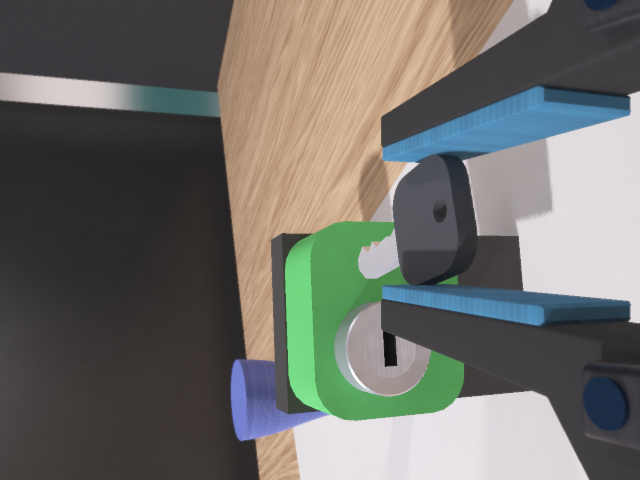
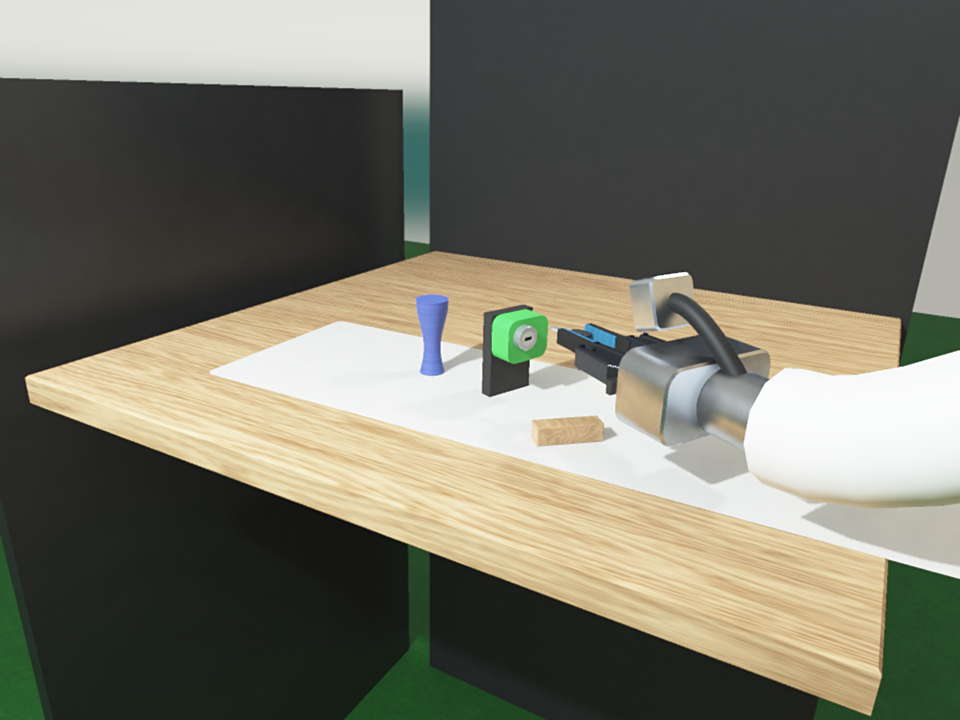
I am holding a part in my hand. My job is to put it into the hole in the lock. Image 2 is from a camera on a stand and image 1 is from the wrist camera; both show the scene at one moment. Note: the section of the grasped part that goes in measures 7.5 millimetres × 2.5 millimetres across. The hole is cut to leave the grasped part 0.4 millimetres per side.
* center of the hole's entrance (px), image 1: (390, 348)
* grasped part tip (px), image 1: (363, 264)
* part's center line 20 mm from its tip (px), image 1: (407, 237)
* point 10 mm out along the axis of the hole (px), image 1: (410, 349)
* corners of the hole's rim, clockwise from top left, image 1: (382, 330), (395, 329), (397, 365), (384, 366)
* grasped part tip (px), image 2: (551, 327)
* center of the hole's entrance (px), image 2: (528, 338)
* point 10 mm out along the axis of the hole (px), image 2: (536, 341)
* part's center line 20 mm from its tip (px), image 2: (570, 332)
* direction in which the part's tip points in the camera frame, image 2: [-0.73, -0.26, 0.64]
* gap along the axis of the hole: 9.7 mm
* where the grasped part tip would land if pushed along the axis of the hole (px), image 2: (544, 324)
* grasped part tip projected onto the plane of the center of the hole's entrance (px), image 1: (346, 269)

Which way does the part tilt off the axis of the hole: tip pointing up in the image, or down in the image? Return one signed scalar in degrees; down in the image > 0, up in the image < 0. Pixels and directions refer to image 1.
+8

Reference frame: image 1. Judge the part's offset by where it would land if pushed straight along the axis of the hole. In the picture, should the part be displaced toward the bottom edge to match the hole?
Yes

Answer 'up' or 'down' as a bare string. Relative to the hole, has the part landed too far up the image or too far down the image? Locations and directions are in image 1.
up

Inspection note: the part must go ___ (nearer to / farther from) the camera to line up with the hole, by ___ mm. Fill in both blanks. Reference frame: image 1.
Farther from, 8.8 mm

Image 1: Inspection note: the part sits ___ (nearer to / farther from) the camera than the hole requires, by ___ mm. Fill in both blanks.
Nearer to, 8.8 mm

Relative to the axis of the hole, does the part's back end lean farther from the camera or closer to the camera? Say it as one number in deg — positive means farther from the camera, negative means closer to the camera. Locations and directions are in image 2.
+7

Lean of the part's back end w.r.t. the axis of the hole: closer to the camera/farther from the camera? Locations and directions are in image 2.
farther
